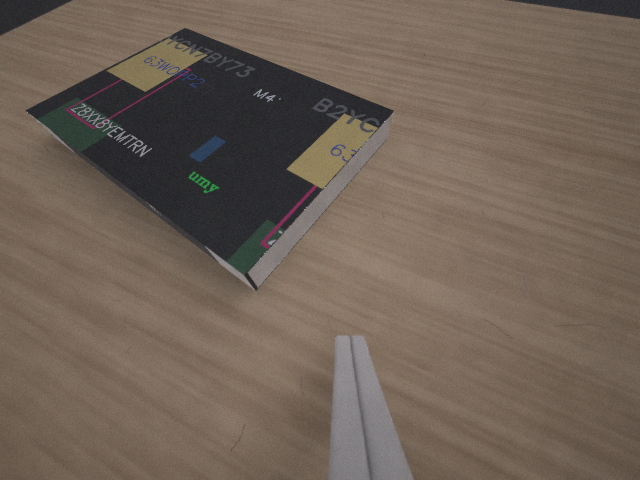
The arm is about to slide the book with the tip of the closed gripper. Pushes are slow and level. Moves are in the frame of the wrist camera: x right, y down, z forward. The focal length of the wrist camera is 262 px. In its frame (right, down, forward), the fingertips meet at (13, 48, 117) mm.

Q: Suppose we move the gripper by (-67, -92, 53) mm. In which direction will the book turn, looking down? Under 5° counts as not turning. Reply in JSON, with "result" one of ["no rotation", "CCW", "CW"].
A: {"result": "no rotation"}

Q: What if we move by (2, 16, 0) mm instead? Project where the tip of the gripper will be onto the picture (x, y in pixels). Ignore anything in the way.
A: (353, 382)
